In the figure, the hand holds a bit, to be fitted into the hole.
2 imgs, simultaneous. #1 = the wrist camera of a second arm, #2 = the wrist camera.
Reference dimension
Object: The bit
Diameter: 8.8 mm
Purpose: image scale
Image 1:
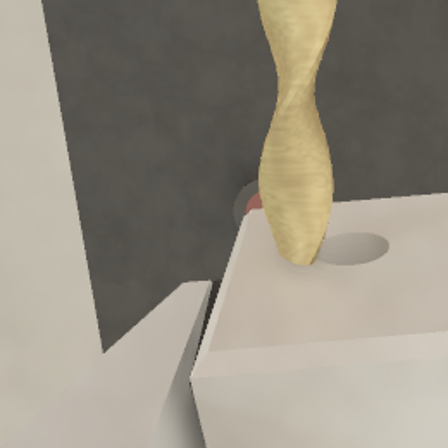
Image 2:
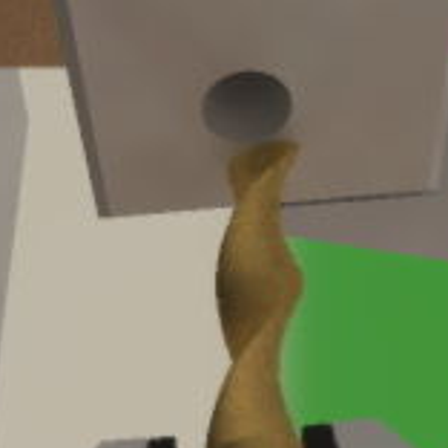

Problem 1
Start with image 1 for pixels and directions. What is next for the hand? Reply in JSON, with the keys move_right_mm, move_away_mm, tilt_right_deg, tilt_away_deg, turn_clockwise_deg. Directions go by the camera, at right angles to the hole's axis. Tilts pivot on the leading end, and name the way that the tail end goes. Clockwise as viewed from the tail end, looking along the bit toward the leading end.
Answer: {"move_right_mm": 6.9, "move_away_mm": 1.1, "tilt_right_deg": -7, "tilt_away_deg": -6, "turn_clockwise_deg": 0}
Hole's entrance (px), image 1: [351, 248]
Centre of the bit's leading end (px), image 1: [295, 253]
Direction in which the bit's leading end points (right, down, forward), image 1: [-0.04, 0.94, 0.34]
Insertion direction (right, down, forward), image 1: [0.08, 0.89, 0.44]
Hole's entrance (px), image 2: [246, 108]
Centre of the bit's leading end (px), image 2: [262, 159]
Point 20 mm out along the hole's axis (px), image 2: [264, 254]
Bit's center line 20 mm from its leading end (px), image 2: [259, 288]
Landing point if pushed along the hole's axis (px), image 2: [262, 155]
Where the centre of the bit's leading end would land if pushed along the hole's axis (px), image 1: [296, 258]
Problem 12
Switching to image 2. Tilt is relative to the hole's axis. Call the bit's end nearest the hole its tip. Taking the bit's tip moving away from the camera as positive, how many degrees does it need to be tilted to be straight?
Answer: -7°
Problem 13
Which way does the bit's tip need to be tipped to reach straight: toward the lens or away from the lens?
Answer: Toward the lens, by 7°.
